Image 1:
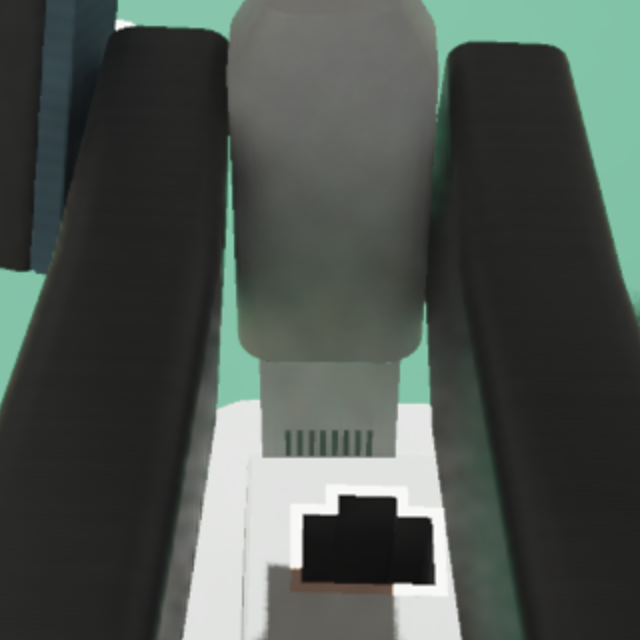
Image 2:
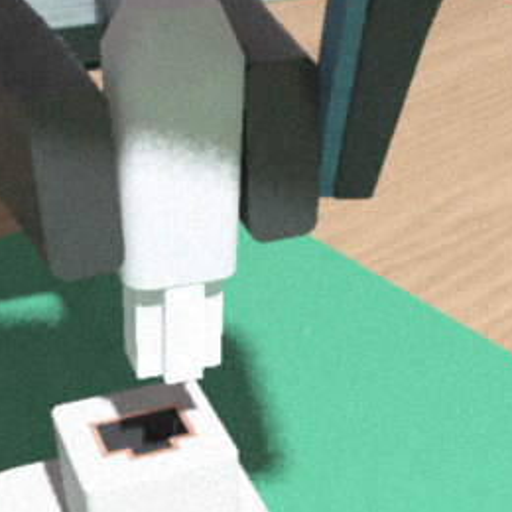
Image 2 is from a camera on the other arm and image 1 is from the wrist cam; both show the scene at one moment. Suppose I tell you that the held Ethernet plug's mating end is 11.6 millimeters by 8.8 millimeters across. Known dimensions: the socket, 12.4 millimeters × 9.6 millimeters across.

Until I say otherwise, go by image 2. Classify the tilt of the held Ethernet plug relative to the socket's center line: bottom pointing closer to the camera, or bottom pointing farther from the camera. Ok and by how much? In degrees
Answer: farther, 4 degrees
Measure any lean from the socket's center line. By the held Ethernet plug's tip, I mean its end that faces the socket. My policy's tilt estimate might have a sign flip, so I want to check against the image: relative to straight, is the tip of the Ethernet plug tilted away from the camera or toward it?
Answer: The tip is tilted away from the camera.
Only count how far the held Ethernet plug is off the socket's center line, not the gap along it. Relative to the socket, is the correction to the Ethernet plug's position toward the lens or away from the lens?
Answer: Away from the lens
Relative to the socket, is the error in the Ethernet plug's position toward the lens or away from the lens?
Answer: Toward the lens
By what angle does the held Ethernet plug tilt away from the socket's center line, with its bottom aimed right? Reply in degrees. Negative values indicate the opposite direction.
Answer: -4
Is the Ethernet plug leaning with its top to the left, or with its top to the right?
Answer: Top to the right
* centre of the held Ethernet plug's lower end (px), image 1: (328, 429)
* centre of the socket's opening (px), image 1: (368, 549)
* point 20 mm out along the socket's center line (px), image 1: (386, 425)
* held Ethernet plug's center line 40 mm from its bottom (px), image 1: (332, 80)
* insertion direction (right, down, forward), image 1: [-0.06, 0.66, 0.75]
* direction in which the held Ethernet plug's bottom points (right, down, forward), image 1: [-0.01, 0.72, 0.69]
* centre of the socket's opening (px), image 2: (142, 429)
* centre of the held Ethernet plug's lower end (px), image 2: (172, 358)
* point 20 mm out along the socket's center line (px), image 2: (128, 310)
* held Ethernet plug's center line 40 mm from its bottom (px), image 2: (172, 74)
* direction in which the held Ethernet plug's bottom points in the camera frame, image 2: [-0.07, 0.73, 0.68]
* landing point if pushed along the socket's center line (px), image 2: (179, 437)
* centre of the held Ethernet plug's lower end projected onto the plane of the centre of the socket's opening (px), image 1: (319, 512)
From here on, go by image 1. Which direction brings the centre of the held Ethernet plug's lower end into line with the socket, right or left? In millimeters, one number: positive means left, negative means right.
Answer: -4.9
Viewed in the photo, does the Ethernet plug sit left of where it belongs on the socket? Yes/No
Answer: Yes
